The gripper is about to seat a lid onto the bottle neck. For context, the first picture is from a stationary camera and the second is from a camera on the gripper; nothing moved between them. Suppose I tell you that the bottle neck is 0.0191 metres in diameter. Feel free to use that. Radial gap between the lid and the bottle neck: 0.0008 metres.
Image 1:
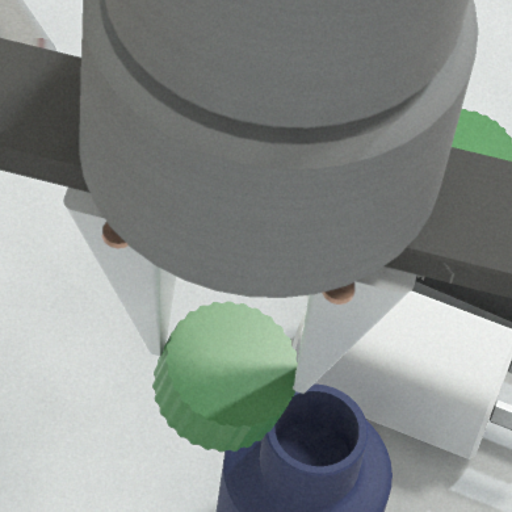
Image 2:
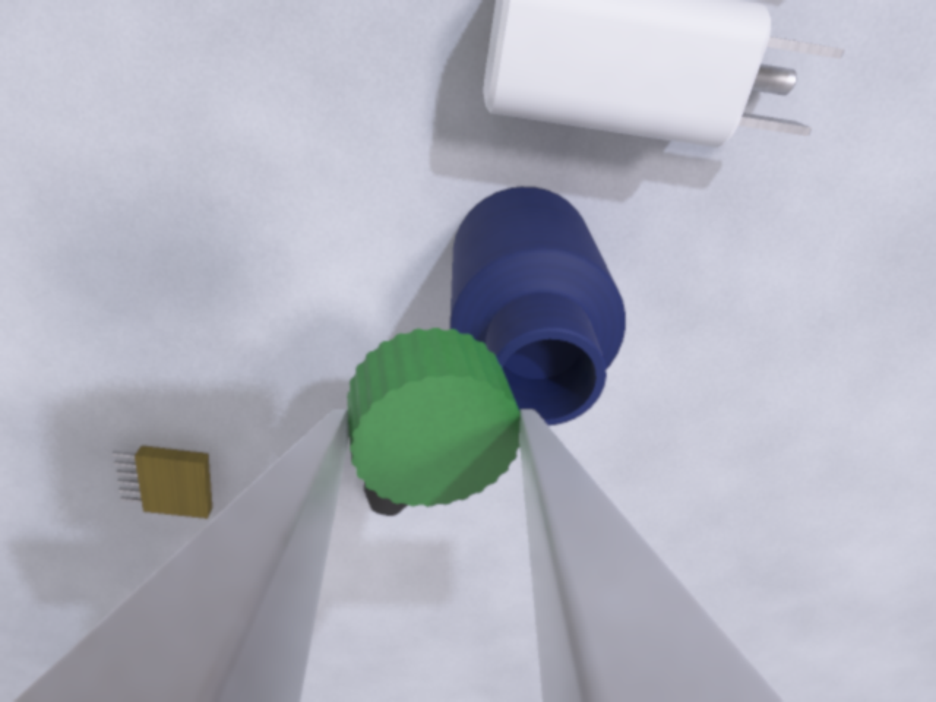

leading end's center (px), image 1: (217, 389)
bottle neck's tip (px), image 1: (316, 428)
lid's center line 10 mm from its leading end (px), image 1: (230, 367)
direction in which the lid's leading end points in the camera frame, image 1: [-0.21, 0.49, 0.85]
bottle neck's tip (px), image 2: (547, 380)
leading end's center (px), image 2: (427, 394)
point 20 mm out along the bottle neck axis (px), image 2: (564, 463)
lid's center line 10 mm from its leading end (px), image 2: (436, 437)
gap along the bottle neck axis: 4.3 mm
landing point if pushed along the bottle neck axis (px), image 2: (428, 379)
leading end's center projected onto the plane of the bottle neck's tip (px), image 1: (216, 400)
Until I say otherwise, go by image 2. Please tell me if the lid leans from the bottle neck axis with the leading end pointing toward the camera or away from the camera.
toward
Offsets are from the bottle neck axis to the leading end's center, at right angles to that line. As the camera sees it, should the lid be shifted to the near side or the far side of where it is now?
the far side
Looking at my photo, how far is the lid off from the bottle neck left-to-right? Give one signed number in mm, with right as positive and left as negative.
-19.2 mm
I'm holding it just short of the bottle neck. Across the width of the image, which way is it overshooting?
To the left.
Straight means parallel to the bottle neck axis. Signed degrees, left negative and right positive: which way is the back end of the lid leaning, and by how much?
+10°
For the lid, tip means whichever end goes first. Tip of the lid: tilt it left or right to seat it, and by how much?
Right by 10°
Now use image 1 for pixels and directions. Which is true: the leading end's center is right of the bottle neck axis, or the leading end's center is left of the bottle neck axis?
left
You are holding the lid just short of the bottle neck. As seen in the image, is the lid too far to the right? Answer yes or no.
No
